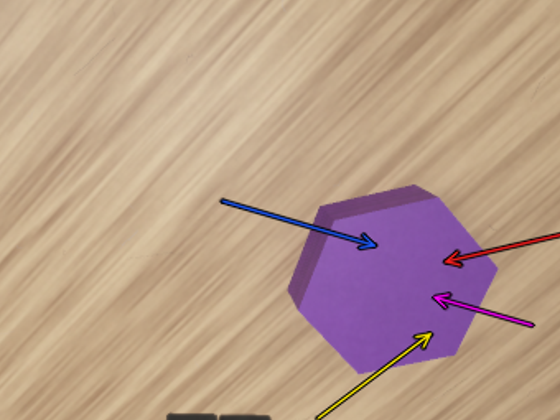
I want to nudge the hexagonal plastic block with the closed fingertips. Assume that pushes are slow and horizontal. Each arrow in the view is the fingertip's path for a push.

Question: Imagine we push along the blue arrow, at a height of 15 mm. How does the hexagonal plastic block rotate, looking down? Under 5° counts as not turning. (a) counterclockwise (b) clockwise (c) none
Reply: b
